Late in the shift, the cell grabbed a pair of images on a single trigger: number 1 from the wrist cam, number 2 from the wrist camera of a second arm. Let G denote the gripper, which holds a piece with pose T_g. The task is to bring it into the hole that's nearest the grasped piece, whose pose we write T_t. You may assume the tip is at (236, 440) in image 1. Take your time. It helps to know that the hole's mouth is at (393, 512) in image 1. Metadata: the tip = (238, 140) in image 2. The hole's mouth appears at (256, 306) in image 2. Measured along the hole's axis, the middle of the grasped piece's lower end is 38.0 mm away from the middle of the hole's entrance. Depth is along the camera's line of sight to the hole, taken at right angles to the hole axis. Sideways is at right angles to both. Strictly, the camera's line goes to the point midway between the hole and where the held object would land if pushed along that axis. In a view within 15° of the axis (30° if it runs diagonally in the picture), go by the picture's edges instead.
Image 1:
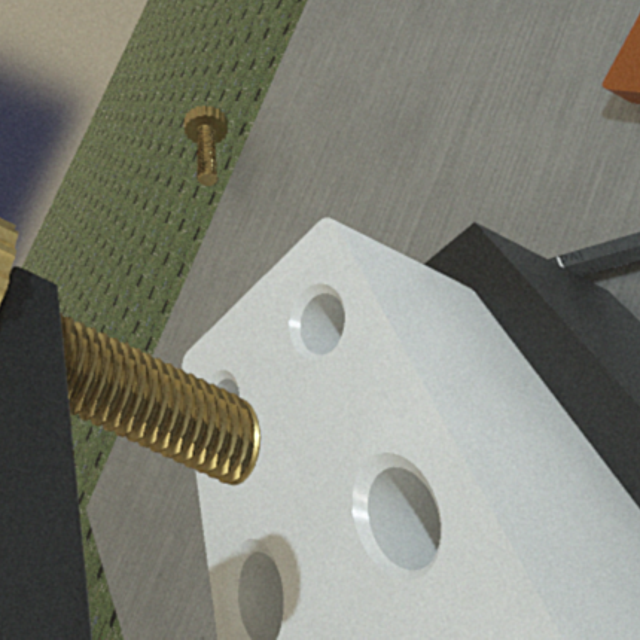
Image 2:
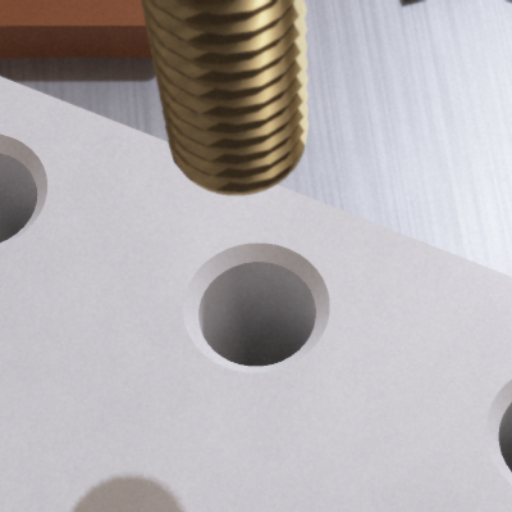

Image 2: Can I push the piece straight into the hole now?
Yes. It's lined up and straight, so slide it straight in.

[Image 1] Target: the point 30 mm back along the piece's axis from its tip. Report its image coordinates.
(106, 380)

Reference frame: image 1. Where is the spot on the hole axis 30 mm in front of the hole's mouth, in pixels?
(270, 456)

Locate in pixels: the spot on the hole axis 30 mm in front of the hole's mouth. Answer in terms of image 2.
(243, 183)

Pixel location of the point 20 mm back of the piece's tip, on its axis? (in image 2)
(225, 12)

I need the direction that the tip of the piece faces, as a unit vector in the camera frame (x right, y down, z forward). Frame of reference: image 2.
[0.03, 0.35, 0.94]

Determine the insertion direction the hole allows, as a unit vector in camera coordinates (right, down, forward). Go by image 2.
[0.03, 0.35, 0.94]

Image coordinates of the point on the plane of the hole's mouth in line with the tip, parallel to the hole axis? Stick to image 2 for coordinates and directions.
(256, 306)

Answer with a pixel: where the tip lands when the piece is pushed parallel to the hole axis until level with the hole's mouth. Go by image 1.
(393, 512)
